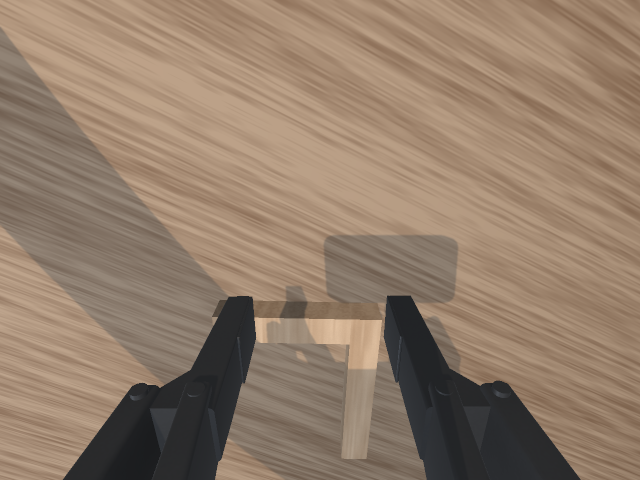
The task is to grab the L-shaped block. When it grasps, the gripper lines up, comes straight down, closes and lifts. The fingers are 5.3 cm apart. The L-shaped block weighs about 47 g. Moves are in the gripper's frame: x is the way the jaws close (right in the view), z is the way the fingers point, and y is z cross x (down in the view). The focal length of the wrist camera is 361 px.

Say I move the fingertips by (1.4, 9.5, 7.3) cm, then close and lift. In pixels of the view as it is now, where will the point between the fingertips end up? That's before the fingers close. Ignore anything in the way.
(340, 369)

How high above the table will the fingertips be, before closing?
1.1 cm

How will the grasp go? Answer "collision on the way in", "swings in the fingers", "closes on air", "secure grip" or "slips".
secure grip

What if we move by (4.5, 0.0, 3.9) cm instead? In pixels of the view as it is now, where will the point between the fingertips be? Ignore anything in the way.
(408, 271)

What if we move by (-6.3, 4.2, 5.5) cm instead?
(214, 321)

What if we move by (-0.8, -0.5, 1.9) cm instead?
(301, 281)

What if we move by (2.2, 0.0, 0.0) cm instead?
(373, 316)
